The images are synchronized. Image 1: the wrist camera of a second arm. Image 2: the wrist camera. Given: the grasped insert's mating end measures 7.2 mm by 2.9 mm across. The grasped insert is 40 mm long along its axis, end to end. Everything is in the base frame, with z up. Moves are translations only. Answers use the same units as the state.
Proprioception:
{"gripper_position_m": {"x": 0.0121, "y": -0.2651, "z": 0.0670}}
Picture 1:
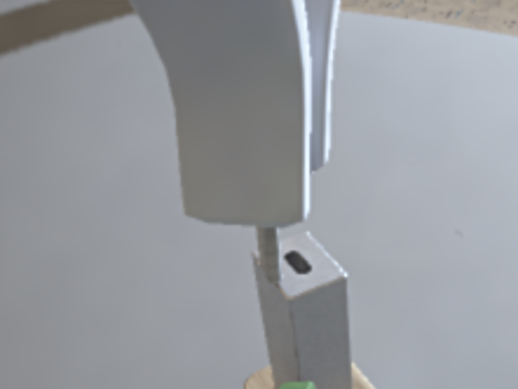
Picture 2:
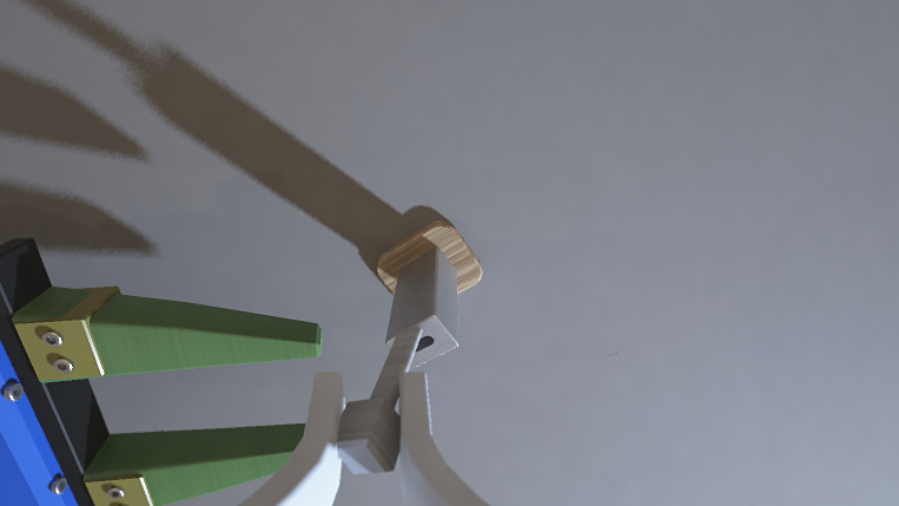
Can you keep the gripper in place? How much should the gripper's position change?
{"x": 0.0000, "y": 0.0000, "z": 0.0000}
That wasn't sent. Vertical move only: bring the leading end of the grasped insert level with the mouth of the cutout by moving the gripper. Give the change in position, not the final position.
{"x": 0.0000, "y": 0.0000, "z": -0.0008}
